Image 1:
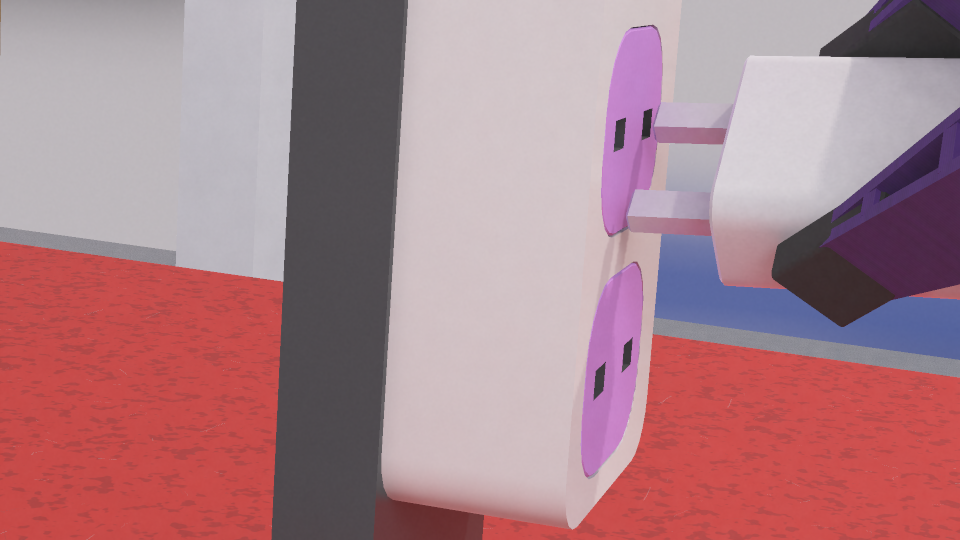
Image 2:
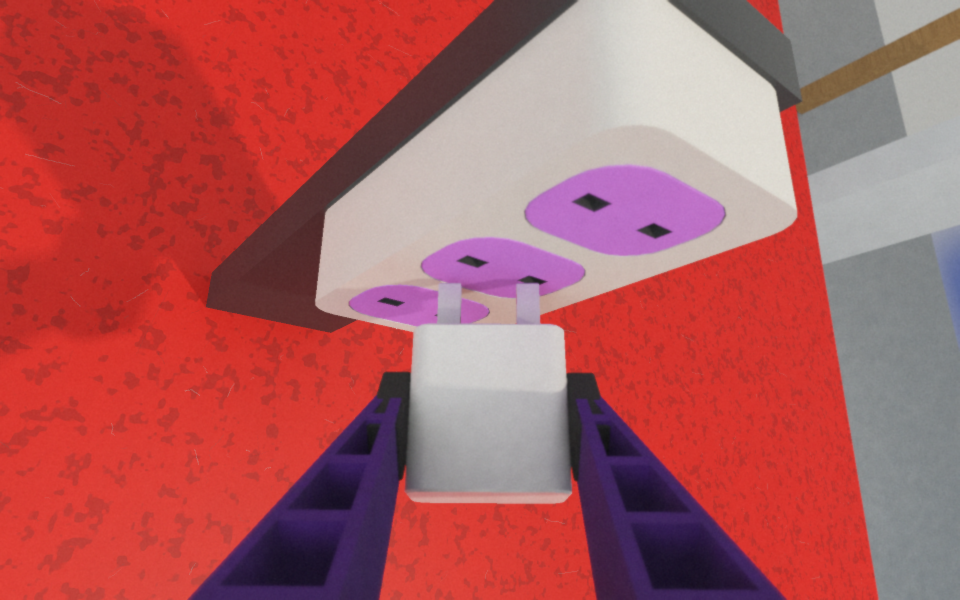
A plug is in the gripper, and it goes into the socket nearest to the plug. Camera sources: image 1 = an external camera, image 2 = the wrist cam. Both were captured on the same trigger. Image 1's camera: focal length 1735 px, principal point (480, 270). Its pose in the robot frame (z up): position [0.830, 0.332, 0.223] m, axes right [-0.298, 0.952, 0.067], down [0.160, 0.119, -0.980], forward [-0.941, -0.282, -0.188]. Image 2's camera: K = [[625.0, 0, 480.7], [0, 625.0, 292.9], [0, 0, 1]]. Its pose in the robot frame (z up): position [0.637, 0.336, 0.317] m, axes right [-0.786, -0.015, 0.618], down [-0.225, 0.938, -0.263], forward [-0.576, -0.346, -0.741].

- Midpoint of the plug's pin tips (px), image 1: (643, 165)
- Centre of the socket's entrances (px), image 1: (633, 129)
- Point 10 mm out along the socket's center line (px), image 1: (690, 134)
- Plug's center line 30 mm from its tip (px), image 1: (816, 171)
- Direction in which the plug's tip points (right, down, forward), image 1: [-0.94, -0.05, 0.34]
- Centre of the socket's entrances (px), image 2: (503, 271)
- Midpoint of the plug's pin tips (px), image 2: (488, 285)
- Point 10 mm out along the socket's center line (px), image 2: (503, 305)
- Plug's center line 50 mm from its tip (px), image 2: (488, 463)
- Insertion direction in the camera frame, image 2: [0.02, -0.94, 0.35]
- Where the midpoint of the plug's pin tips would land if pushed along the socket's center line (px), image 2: (488, 277)
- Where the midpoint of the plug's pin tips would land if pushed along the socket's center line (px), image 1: (630, 164)
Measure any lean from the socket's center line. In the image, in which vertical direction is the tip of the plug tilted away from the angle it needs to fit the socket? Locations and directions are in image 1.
Down
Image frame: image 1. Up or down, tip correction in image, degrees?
Up 4°
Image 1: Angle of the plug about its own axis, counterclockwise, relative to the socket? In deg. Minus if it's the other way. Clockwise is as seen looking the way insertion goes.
39
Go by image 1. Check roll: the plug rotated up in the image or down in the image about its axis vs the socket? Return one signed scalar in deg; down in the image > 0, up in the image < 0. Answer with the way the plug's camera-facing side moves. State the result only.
39
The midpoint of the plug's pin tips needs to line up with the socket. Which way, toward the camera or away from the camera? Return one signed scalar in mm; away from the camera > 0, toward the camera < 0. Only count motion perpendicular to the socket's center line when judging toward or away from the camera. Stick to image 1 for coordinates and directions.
0
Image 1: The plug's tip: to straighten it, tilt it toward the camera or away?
Toward, by 3°.
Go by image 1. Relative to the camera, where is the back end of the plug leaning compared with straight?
Toward the camera
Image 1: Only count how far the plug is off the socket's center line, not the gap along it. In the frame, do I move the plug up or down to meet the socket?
up
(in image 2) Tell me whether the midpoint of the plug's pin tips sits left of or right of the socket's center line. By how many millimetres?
Left, 4 mm
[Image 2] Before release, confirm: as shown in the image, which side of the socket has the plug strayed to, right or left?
Left
